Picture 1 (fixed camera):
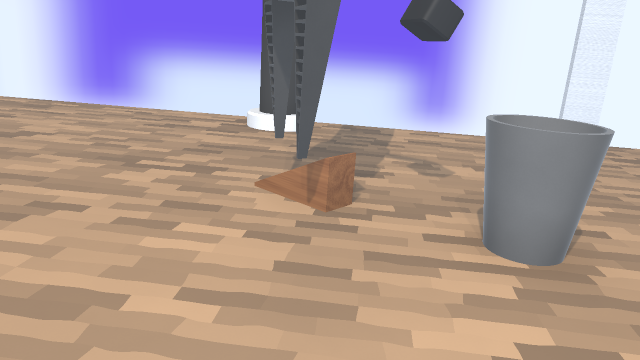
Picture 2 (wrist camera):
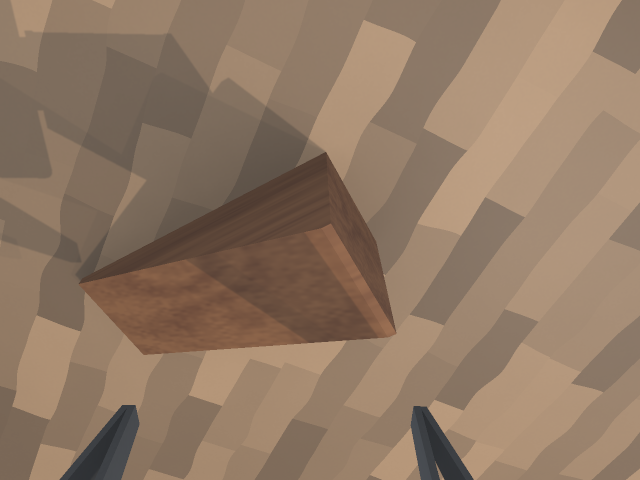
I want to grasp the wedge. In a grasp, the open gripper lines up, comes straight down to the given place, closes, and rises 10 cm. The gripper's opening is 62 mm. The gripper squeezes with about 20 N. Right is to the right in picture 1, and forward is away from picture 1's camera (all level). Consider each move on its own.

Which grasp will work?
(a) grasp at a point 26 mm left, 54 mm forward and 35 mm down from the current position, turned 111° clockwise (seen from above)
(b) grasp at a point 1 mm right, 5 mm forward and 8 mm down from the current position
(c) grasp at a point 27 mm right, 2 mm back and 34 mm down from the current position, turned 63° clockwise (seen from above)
(c)

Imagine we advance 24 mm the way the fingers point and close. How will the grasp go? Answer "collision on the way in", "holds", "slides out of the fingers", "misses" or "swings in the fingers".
slides out of the fingers

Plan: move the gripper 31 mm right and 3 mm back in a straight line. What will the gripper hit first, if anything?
Nothing

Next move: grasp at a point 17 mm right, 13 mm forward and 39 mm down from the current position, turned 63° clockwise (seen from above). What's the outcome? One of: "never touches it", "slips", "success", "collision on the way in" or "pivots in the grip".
success

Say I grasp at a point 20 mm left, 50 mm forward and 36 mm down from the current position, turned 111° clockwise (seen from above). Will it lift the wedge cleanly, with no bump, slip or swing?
No

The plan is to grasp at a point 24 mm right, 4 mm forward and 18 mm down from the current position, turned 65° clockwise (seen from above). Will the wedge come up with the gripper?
Yes.
